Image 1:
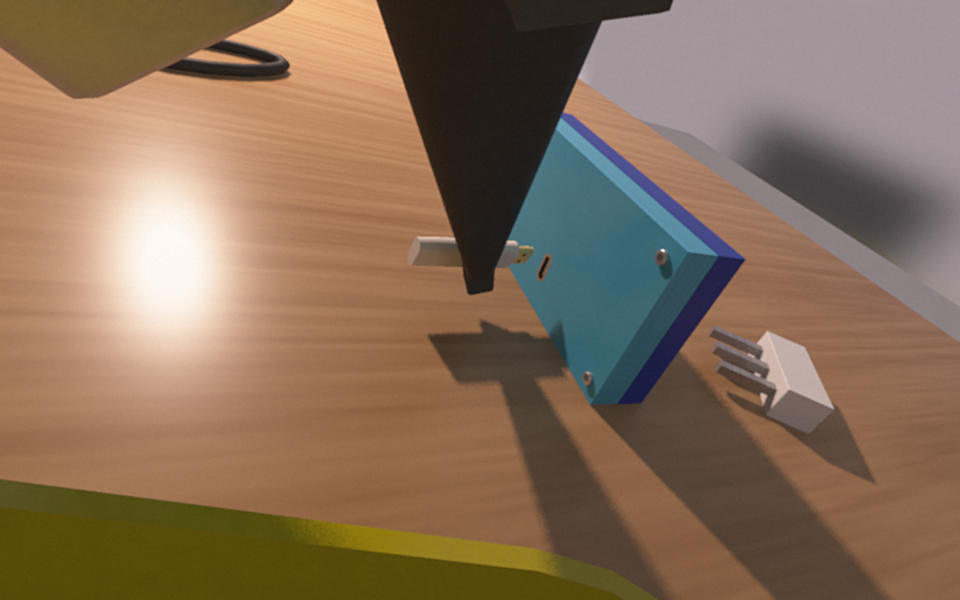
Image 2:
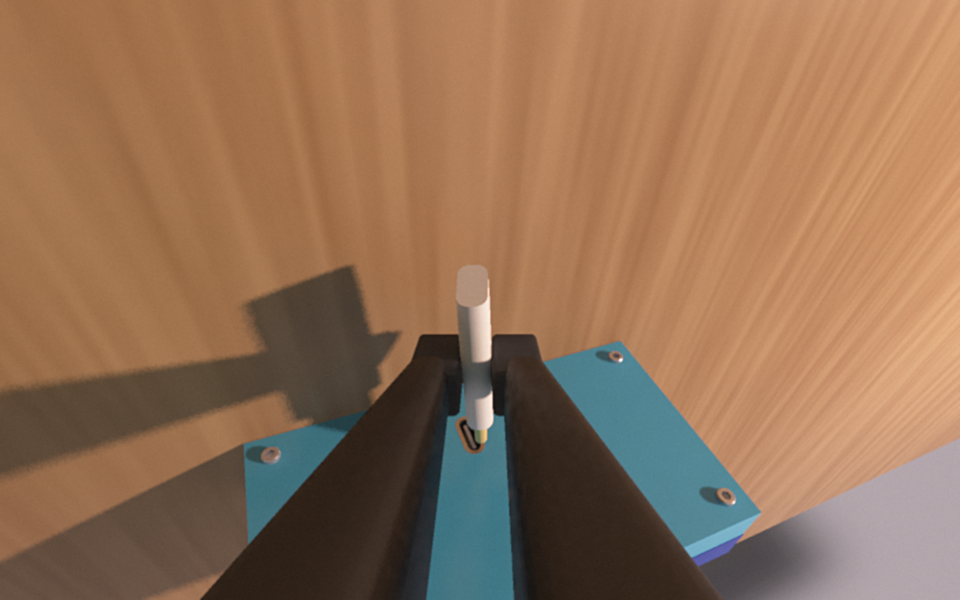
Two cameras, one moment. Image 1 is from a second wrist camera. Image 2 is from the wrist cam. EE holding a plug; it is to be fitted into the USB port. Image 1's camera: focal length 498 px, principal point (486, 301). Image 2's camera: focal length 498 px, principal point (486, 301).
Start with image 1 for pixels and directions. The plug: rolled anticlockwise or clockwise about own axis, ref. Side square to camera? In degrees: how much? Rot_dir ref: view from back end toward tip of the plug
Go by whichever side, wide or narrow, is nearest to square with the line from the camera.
anticlockwise, 35°
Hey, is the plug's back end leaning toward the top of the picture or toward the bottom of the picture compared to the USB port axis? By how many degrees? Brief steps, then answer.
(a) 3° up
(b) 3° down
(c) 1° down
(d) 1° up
Tip at (528, 255)
30 mm back along its center line: (449, 252)
If it were straight, that would be at (446, 246)
The difference has a component of 5.7 px toward the bottom of the picture
At about 3.19 px/mm, that's 5.7 / 3.19 = 1.8 mm
Its back end leans asin(1.8 / 30) = 3° that way, so its tip points toward the top of the picture
Final answer: b
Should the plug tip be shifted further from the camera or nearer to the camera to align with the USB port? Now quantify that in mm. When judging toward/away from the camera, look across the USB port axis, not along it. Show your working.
Image 1: tip at (528, 255), USB port at (544, 267)
Image 2: tip at (481, 427), USB port at (469, 434)
Let g be the gap along the axis, d the offset away from image 1's camera, and s the offset downward in image 1
s ≈ -3.7 mm
In image 1 it looks 5.7 mm out along the axis: 0.85 g + 0.53 d + 0.01 s = 5.7
In image 2 it looks 2.4 mm across the axis (right is positive): 0.57 d - 0.82 s = 2.4
Solving: g = 7.4 mm, d = -1.1 mm
Final answer: further, 1.1 mm
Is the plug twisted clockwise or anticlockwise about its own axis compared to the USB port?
clockwise
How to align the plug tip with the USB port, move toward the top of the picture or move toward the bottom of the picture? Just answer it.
down
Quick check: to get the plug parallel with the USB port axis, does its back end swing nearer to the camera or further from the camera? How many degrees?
further, 4°
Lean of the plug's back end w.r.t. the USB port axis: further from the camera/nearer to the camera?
nearer
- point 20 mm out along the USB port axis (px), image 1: (493, 262)
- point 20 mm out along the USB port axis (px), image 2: (473, 380)
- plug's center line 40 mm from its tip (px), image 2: (472, 292)
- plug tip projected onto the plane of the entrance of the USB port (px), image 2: (479, 446)
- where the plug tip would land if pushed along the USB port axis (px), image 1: (546, 257)
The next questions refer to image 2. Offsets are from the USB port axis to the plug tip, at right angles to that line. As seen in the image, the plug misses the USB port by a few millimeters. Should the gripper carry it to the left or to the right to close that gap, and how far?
To the left, 2.5 mm
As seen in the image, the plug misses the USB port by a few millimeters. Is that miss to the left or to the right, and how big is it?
To the right, 2.5 mm
